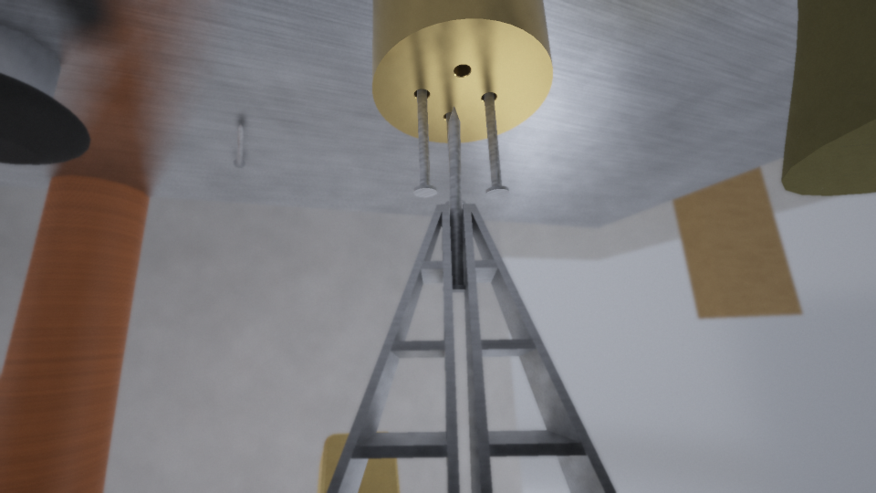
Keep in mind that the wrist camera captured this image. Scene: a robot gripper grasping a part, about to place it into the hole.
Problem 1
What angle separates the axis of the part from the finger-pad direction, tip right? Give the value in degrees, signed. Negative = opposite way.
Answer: 1
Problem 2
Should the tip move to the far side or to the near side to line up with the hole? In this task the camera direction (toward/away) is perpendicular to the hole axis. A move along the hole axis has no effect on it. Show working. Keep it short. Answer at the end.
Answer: Tip at (454, 107), hole at (462, 71)
Gap along the axis ≈ 12.7 mm
Pushed straight in, it lands at (451, 67)
Its miss has a component of 5.1 px to the near side
Scale that way ≈ 2.64 px/mm
Offset = 5.1 / 2.64 = 1.9 mm
Answer: far side
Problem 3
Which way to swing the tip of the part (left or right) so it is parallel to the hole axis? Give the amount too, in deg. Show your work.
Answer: Tip at (454, 107)
30 mm back along its center line: (455, 212)
If it were straight, that would be at (460, 212)
The difference has a component of 4.4 px left
At about 4.05 px/mm, that's 4.4 / 4.05 = 1.1 mm
Its rear end leans asin(1.1 / 30) = 2° that way, so its tip points right
Answer: 2 degrees left
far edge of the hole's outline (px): (462, 77)
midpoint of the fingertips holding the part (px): (455, 210)
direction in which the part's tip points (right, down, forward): [0.00, -0.97, 0.24]
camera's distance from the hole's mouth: 10.8 cm
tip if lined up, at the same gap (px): (465, 110)
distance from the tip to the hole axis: 3.5 mm
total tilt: 2 degrees
